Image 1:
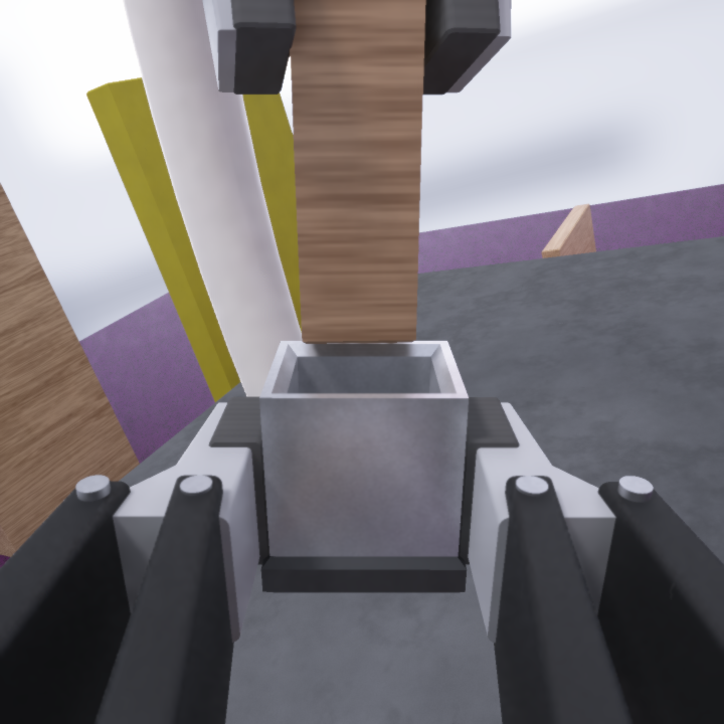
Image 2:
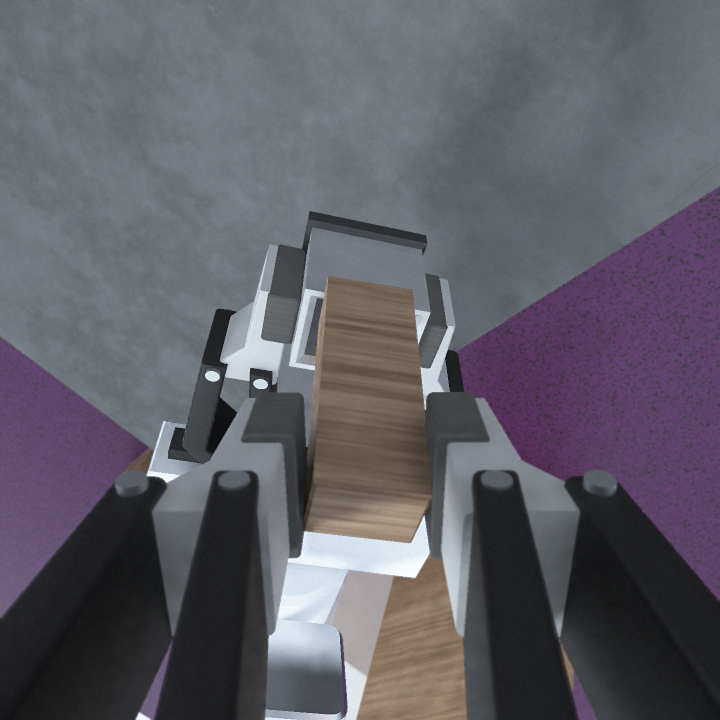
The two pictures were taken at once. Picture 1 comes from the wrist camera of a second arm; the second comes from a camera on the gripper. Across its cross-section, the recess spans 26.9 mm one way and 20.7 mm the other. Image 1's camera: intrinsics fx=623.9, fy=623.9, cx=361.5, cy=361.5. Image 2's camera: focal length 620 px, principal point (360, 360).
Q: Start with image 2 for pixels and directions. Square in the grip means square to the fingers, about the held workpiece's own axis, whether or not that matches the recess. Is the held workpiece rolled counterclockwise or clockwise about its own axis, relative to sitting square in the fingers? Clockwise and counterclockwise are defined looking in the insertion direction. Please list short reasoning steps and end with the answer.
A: Across its tip, its midline runs from (326, 298) to (402, 311)
Square in the fingers, that would run from (325, 305) to (403, 305)
So it's rolled about 12° clockwise
Final answer: clockwise
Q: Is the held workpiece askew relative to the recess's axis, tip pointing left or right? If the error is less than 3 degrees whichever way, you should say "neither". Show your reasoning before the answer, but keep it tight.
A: Tip at (364, 305)
50 mm back along its center line: (364, 452)
If it were straight, that would be at (366, 452)
The difference has a component of 1.2 px left
At about 4.91 px/mm, that's 1.2 / 4.91 = 0.2 mm
Its rear end leans asin(0.2 / 50) = 0° that way
Final answer: neither
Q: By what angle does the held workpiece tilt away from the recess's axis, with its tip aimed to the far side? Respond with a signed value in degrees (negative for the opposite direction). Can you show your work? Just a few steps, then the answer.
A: If it were straight, the held workpiece would be seen about 37° from end-on
It's seen about 37° from end-on
Its rear end leans 37 - 37 = 0°
Final answer: 0
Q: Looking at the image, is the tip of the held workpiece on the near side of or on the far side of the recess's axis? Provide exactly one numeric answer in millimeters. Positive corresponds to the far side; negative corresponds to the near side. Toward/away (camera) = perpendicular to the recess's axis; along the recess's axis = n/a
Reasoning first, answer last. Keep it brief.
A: Image 2: tip at (364, 305), recess at (357, 340)
Image 1: tip at (358, 331), recess at (364, 366)
Let g be the gap along the axis, d the offset away from image 2's camera, and s the offset to the right in image 2
s ≈ 2.1 mm
In image 2 it looks -9.2 mm out along the axis: 0.64 g + 0.77 d - 0.01 s = -9.2
In image 1 it looks 7.1 mm out along the axis: 0.93 g - 0.36 d + 0.09 s = 7.1
Solving: g = 2.1 mm, d = -13.7 mm
Final answer: -13.7
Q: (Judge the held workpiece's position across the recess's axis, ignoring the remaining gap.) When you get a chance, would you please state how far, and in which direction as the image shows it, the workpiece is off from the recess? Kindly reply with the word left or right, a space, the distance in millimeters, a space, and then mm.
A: right 2.1 mm
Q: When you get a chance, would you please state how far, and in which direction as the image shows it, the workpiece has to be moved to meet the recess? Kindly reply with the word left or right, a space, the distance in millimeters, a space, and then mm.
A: left 2.1 mm
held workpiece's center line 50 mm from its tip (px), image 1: (356, 60)
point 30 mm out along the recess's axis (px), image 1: (364, 199)
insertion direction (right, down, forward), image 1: [0.00, 0.93, 0.36]
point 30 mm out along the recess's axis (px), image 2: (356, 418)
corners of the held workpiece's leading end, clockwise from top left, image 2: (330, 276), (409, 289), (396, 331), (321, 319)
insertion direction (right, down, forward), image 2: [0.00, -0.67, 0.75]
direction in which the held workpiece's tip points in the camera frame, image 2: [0.00, -0.67, 0.74]
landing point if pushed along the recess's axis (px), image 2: (364, 300)
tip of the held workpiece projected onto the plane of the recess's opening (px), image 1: (358, 341)
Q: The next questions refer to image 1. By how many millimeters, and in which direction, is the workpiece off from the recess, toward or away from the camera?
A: 13.9 mm away from the camera
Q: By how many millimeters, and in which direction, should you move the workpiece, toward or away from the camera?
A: 13.9 mm toward the camera
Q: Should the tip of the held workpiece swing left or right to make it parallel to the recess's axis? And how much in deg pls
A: 0 degrees
